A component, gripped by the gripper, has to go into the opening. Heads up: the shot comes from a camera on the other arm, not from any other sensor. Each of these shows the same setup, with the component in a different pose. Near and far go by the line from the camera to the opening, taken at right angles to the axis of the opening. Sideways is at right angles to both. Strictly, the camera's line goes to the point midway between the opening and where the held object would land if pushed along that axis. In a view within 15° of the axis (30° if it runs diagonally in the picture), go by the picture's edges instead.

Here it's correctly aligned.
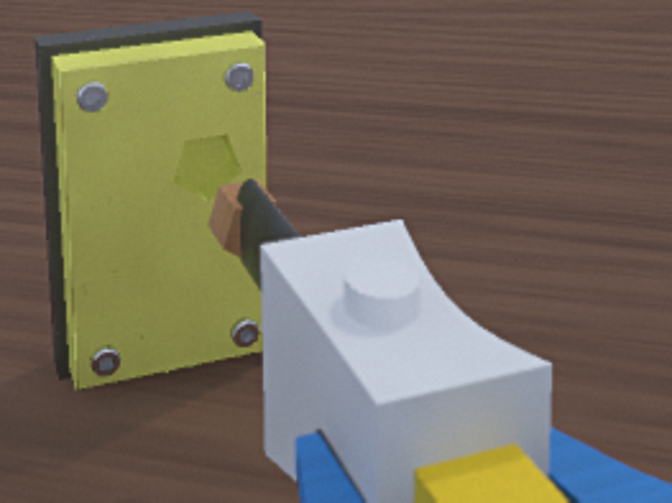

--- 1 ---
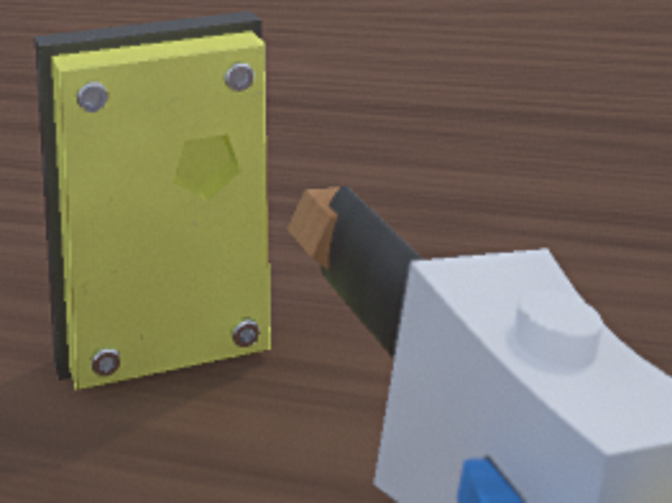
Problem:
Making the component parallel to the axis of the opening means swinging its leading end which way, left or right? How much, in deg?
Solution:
Right, 4°
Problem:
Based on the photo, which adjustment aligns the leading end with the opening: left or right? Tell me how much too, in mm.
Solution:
Left, 9.1 mm
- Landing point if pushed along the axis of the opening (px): (254, 141)

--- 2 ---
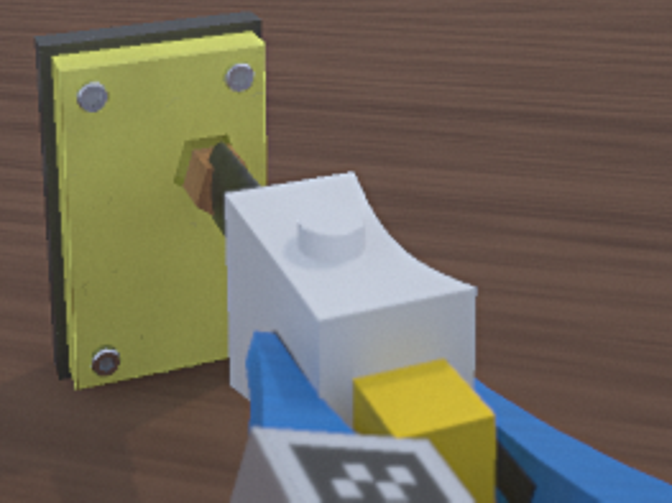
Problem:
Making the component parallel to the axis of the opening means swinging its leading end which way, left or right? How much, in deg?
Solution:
0°
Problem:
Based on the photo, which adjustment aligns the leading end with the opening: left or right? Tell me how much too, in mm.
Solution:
0.0 mm
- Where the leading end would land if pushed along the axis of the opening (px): (207, 165)

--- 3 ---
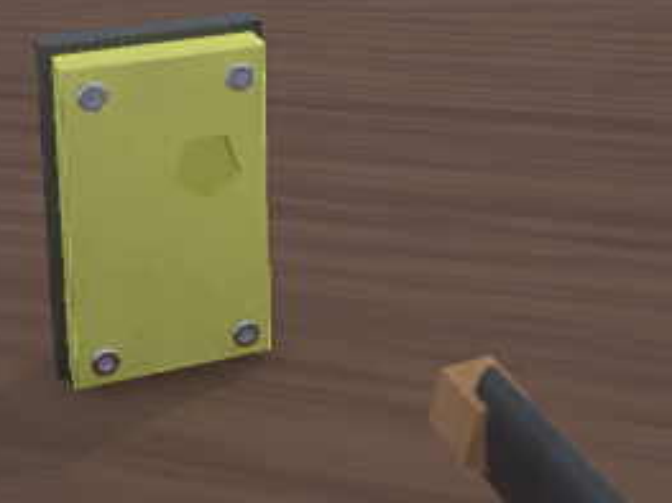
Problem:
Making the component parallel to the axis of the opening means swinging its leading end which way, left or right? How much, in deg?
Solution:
0°
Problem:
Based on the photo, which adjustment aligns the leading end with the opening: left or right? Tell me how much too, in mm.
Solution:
Left, 8.7 mm
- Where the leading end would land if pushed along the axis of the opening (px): (275, 175)

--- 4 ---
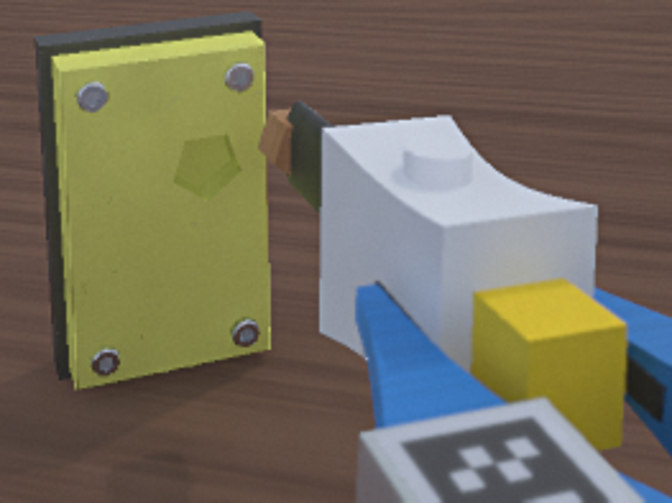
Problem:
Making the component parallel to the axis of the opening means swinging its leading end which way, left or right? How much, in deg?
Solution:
0°
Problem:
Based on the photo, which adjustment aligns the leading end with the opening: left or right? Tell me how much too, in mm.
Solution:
Left, 12.6 mm
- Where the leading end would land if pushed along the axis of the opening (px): (271, 119)

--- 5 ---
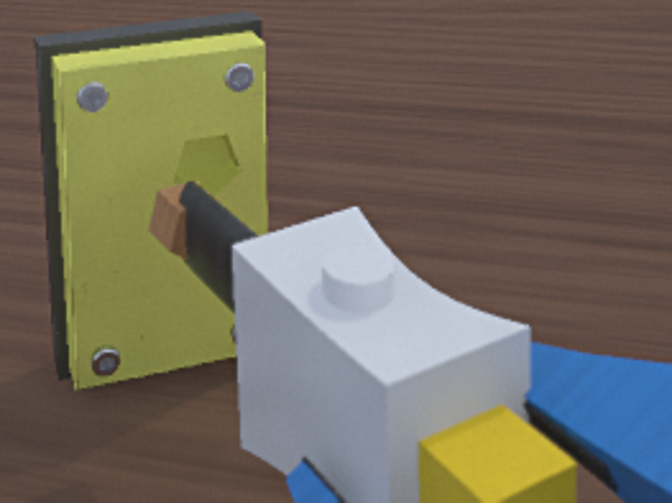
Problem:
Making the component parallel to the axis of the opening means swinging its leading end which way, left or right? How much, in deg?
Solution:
Right, 10°
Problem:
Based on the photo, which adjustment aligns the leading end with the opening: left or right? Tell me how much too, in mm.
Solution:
Right, 9.2 mm
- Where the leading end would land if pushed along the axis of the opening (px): (158, 181)
